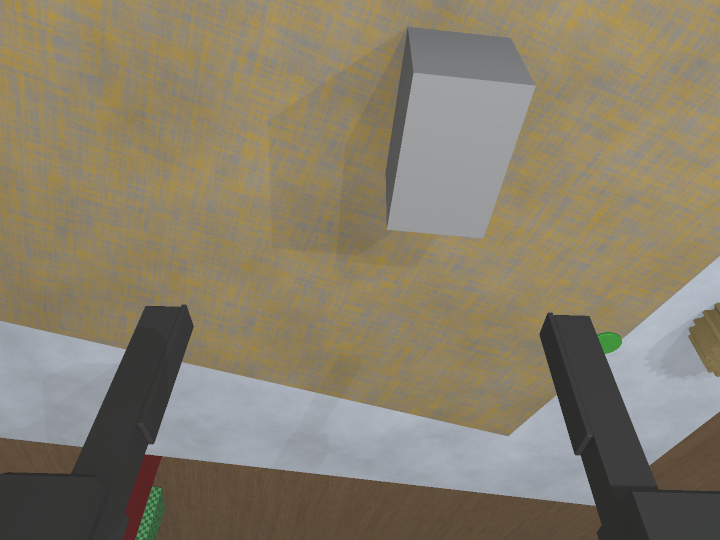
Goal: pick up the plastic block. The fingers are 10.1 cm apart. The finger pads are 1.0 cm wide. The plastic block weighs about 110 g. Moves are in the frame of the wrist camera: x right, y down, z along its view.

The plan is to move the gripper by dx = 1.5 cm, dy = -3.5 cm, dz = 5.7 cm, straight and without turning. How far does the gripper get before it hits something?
All the way

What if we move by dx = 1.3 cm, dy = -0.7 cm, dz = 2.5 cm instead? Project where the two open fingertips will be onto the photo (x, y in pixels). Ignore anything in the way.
(254, 287) and (555, 293)

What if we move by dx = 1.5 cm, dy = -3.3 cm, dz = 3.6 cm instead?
(267, 215) and (549, 220)
